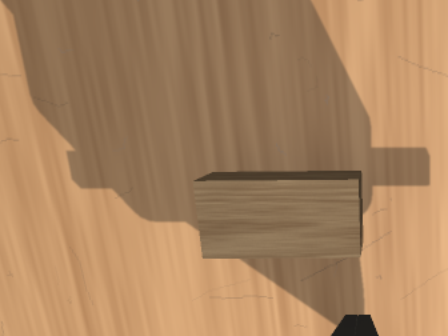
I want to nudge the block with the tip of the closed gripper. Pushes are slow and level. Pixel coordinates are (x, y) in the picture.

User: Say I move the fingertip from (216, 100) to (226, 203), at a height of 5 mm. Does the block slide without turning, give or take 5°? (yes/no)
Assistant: no

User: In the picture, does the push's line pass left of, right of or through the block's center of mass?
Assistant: Left of it

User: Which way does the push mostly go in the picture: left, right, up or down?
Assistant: down
